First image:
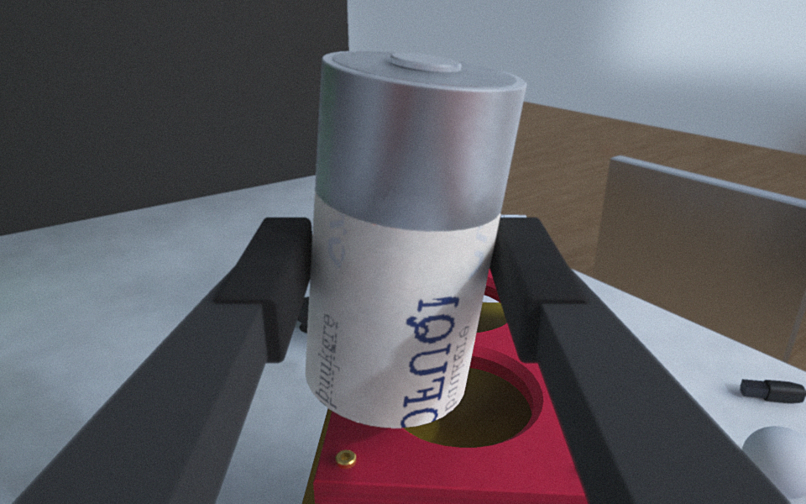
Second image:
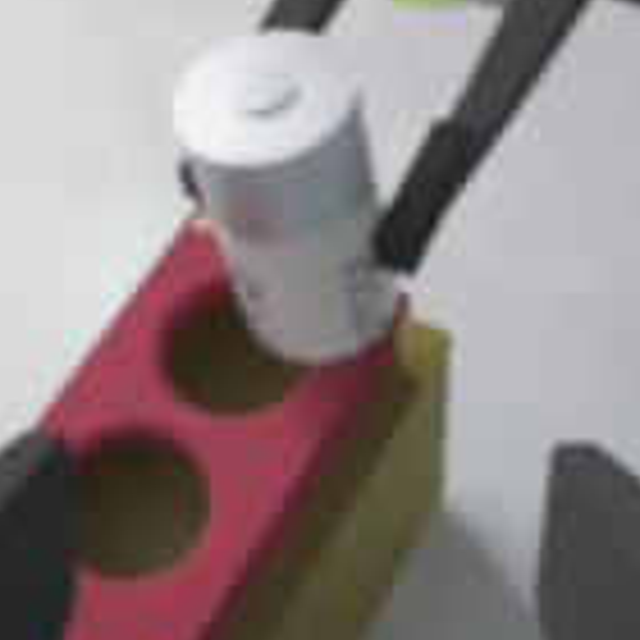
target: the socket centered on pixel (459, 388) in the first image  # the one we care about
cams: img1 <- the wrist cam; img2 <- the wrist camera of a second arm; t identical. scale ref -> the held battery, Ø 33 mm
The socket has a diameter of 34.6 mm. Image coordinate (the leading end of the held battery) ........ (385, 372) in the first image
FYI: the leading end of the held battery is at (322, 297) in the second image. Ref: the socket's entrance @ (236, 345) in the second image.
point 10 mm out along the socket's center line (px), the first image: (461, 353)
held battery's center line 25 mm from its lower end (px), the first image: (399, 265)
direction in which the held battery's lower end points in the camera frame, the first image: [-0.11, 0.89, 0.43]
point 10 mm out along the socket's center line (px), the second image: (230, 323)
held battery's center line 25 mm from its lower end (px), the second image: (301, 223)
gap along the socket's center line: 13 mm
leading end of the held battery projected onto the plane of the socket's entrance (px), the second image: (327, 328)
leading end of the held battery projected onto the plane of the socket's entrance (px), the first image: (386, 424)

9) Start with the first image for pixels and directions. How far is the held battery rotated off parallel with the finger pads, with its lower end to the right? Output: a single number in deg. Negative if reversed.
-7

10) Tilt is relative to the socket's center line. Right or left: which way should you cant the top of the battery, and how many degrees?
Left, 7 degrees

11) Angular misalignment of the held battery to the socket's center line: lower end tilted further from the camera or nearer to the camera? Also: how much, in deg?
further, 1 deg

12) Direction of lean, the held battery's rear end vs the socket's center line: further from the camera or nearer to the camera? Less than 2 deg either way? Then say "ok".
ok

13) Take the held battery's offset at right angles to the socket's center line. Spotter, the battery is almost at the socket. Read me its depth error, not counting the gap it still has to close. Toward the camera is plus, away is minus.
+13 mm

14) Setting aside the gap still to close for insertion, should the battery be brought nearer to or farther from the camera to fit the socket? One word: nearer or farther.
farther

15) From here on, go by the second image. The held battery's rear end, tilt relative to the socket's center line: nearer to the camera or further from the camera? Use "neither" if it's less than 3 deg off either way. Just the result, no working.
further

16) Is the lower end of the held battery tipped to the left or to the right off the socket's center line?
right

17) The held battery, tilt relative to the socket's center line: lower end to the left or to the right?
right
